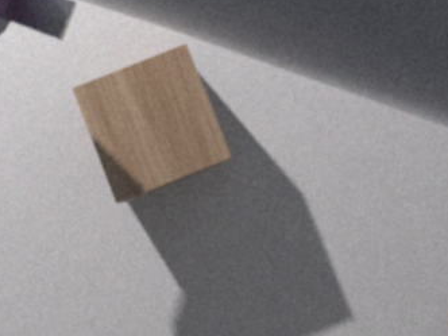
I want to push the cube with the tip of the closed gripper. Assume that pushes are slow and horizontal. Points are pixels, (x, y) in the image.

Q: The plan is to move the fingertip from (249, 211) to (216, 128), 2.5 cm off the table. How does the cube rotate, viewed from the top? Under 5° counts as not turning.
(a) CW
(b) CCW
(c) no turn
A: b
